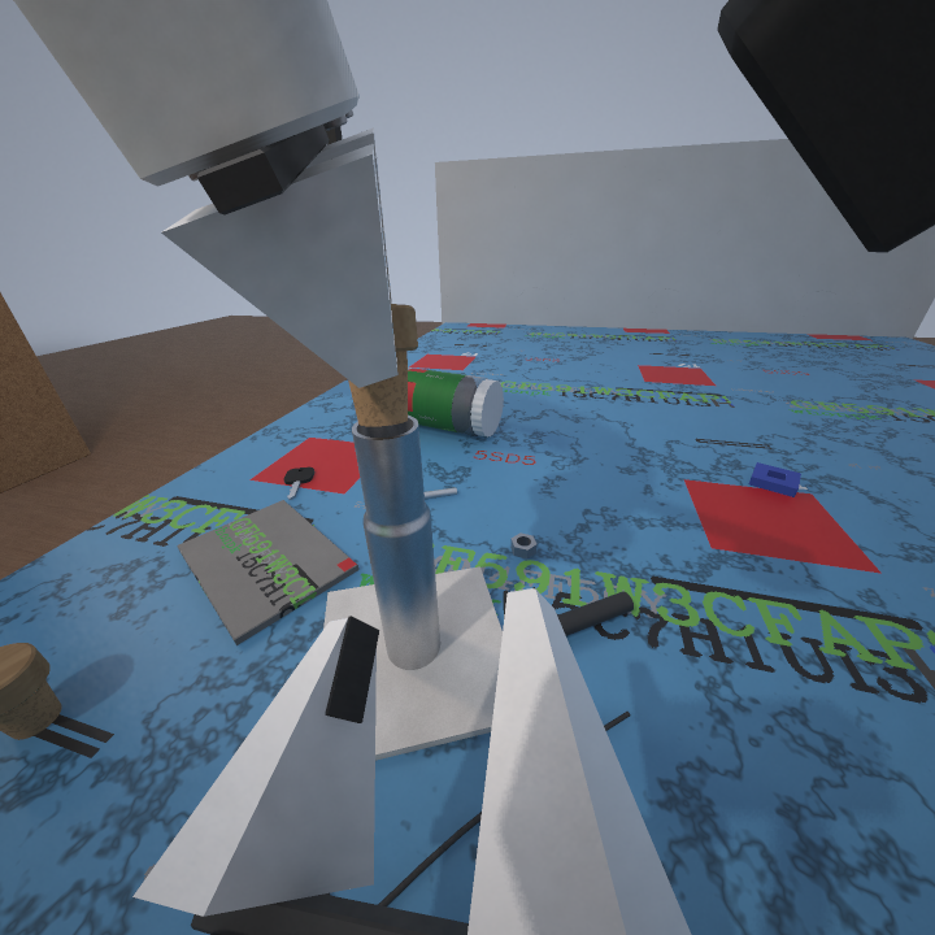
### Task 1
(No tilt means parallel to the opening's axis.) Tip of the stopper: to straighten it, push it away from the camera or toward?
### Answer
Away
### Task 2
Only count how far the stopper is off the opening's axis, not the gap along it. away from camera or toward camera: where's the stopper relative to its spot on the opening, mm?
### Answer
toward camera, 6 mm
